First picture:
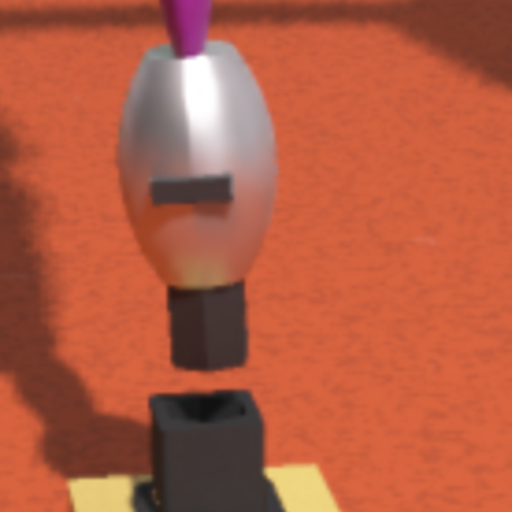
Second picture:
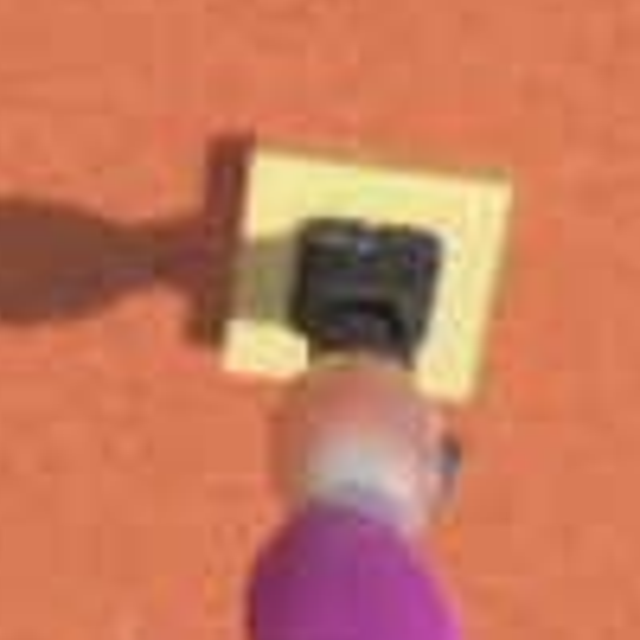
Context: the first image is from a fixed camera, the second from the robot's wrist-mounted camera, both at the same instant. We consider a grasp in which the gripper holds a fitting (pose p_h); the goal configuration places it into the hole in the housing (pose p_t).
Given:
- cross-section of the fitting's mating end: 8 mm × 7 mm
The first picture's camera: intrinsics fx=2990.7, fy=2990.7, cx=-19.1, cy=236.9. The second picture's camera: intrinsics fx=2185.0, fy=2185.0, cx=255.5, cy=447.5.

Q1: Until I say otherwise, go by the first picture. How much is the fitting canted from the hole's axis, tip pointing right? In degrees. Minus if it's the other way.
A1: 2
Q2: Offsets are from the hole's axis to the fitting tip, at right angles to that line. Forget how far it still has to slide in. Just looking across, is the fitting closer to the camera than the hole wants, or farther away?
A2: farther away
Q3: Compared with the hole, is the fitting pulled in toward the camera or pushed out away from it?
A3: Pushed out
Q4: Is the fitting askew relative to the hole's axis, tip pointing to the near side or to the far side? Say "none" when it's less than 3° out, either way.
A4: none
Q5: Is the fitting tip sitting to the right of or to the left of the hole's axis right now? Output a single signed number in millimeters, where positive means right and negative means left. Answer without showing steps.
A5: 0.6
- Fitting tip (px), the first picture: [210, 361]
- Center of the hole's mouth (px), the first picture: [206, 409]
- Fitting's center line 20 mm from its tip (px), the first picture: [196, 151]
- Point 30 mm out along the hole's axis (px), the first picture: [197, 93]
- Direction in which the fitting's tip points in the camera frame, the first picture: [0.08, 0.97, 0.24]
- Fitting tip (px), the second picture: [356, 344]
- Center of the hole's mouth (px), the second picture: [366, 331]
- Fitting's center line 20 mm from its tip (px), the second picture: [353, 459]
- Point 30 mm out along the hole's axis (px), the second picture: [374, 497]
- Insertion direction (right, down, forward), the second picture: [0.02, -0.52, 0.86]
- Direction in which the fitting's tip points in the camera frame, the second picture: [0.05, -0.54, 0.84]
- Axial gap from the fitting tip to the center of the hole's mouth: 4.3 mm
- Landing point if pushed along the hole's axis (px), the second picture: [355, 323]
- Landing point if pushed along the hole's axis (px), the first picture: [211, 404]
